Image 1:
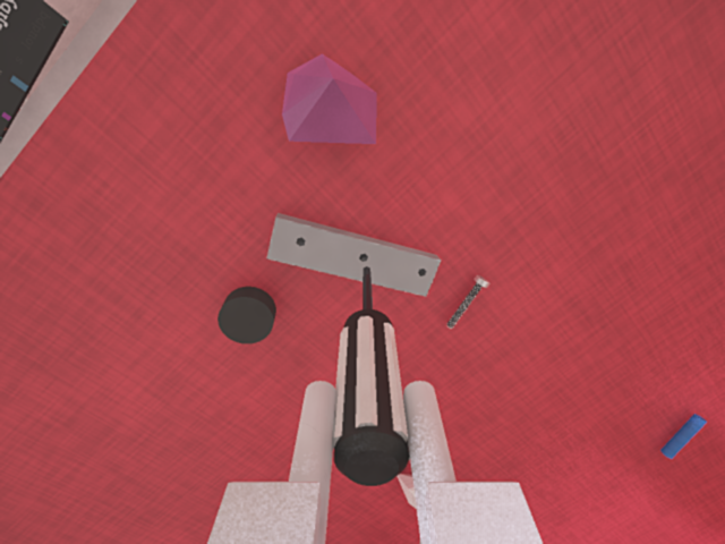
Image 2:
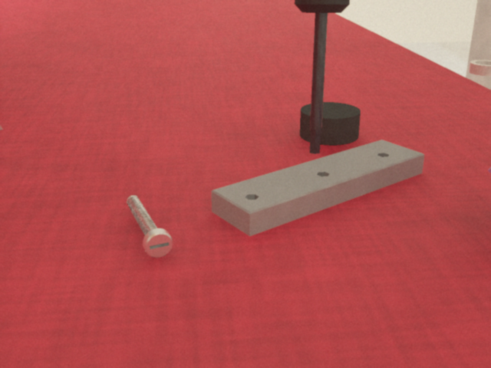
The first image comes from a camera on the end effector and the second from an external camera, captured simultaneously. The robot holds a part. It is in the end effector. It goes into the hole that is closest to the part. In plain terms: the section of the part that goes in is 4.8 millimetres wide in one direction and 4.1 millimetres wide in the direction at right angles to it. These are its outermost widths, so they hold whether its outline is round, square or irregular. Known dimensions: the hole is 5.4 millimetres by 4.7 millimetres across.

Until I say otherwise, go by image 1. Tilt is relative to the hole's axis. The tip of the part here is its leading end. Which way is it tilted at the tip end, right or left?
right
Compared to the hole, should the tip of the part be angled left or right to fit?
Left.
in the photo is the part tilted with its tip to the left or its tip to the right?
right
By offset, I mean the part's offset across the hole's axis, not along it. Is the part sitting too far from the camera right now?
Yes
